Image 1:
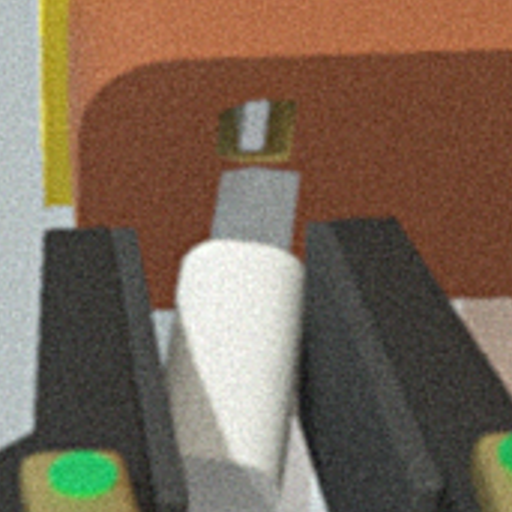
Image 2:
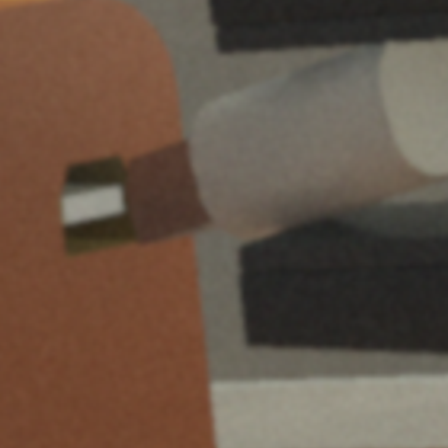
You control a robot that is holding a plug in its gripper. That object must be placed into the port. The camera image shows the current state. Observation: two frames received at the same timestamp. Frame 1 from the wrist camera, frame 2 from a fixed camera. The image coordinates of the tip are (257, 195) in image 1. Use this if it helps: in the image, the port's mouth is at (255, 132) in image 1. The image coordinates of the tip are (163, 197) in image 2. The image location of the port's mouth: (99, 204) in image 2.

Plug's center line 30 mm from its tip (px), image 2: (393, 117)
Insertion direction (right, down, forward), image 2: [-0.62, -0.05, 0.78]
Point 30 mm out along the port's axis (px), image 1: (296, 365)
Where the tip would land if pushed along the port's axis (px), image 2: (96, 195)
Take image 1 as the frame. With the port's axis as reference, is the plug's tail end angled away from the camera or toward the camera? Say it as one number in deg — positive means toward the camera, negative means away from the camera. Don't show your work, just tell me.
+3
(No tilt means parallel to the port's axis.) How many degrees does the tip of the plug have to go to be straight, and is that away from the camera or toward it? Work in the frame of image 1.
3°, toward the camera
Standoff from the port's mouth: 8.8 mm
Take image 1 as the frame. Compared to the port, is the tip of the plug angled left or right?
Right.
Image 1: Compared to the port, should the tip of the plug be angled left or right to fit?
Left.
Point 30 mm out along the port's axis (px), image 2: (335, 212)
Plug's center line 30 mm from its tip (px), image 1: (220, 441)
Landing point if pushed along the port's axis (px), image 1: (246, 133)
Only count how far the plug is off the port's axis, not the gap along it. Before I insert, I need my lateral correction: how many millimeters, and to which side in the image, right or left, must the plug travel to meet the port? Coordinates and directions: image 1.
0.9 mm, right
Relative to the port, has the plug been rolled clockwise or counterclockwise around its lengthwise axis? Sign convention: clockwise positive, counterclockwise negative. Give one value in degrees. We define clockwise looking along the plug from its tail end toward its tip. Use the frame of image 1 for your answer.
0
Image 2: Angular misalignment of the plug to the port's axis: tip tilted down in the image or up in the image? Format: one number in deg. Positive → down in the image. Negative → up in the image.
+13
